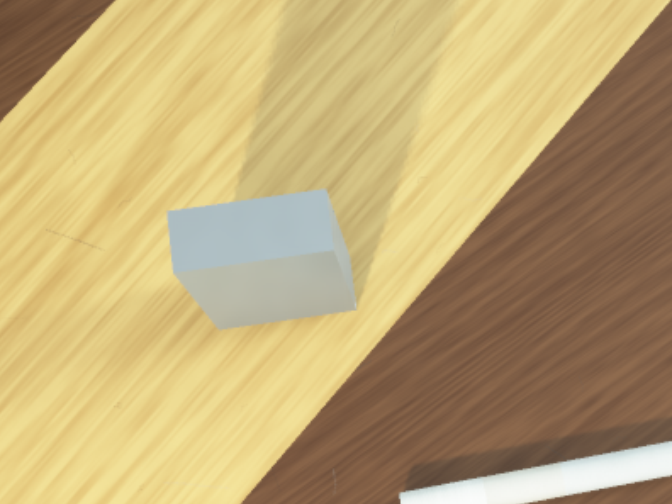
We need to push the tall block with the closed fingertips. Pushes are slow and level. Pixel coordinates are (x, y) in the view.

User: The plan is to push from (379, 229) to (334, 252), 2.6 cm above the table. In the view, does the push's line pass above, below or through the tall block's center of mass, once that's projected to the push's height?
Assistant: Through it

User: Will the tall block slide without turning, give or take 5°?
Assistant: Yes.
